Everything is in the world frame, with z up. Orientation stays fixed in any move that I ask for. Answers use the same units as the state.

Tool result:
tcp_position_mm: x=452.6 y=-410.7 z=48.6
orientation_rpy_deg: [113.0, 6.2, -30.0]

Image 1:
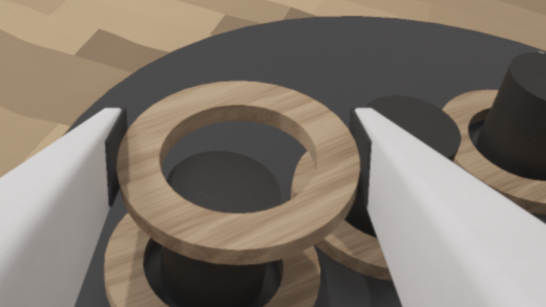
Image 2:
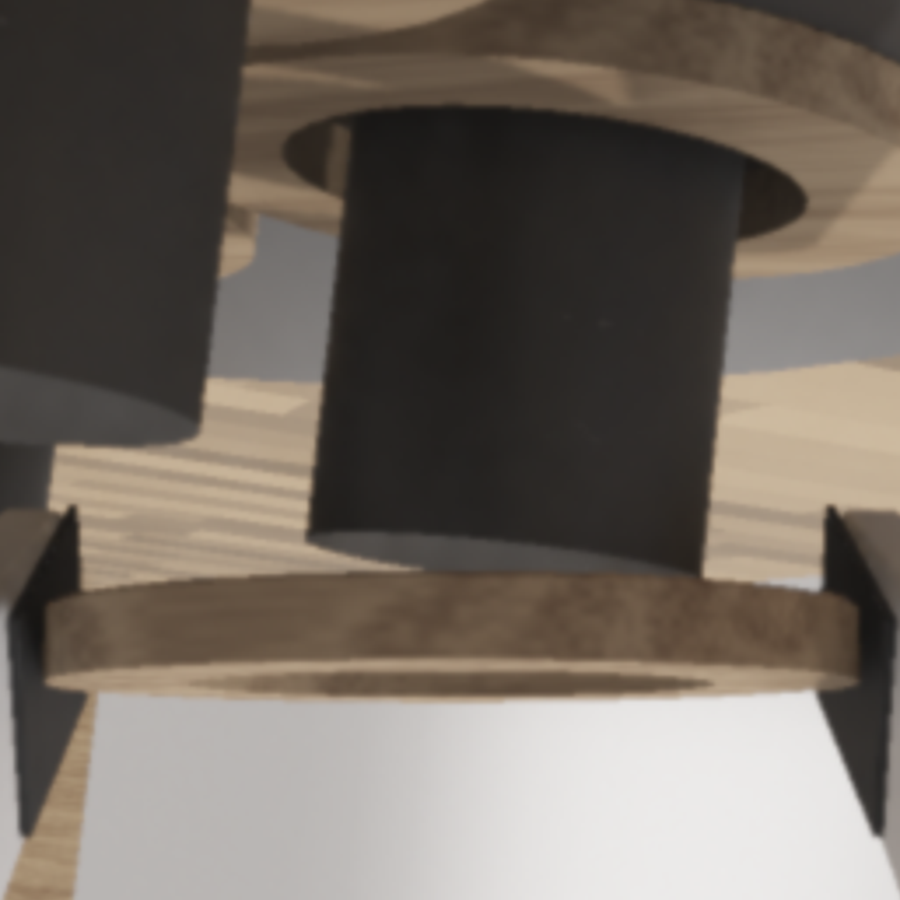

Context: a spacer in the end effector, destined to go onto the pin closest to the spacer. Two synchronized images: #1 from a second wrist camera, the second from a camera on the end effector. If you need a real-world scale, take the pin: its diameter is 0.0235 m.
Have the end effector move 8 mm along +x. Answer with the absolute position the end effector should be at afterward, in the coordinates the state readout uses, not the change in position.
x=460.6 y=-410.7 z=48.6
